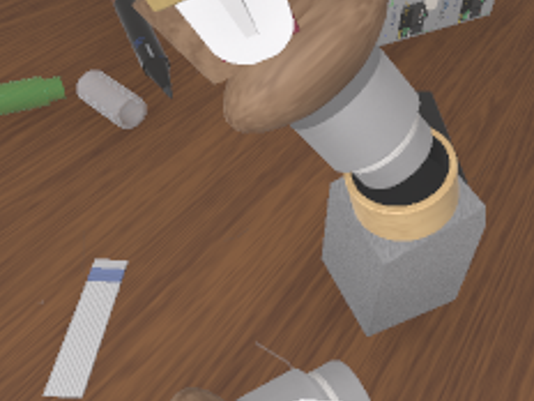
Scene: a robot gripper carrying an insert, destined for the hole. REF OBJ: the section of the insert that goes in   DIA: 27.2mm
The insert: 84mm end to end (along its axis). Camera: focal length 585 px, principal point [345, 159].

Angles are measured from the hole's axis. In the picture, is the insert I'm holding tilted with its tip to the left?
No
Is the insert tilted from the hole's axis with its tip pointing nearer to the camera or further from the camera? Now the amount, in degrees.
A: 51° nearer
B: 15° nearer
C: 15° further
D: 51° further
B
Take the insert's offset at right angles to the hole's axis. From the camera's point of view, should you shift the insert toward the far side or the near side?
The far side
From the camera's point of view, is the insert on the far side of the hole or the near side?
The near side
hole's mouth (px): [399, 165]
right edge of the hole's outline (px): [446, 156]
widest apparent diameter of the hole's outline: 96 px
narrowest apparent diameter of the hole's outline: 75 px
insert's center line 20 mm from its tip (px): [358, 113]
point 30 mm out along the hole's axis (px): [387, 101]
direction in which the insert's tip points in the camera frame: [0.62, 0.63, 0.47]
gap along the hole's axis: 6.9 mm
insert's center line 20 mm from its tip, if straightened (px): [389, 113]
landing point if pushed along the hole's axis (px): [399, 169]
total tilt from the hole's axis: 30°
